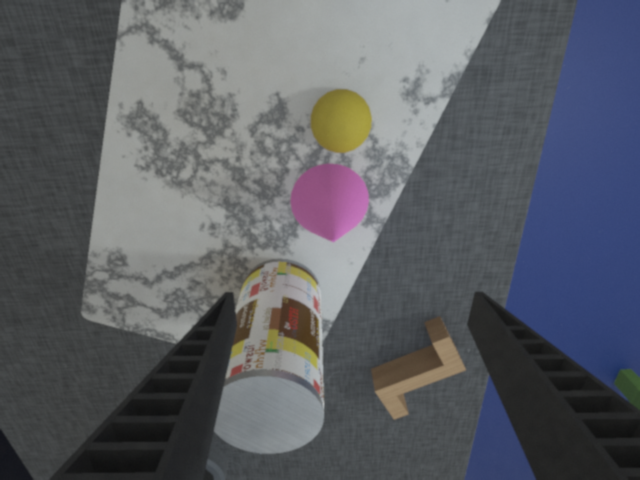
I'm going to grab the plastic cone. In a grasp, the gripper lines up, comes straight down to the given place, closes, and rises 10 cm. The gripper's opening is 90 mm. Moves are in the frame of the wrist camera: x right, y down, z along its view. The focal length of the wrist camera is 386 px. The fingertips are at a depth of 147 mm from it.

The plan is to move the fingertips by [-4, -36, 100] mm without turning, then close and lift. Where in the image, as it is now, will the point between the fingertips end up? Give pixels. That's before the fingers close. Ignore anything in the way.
[333, 224]

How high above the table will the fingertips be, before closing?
46 mm

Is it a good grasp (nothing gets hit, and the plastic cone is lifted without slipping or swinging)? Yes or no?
Yes
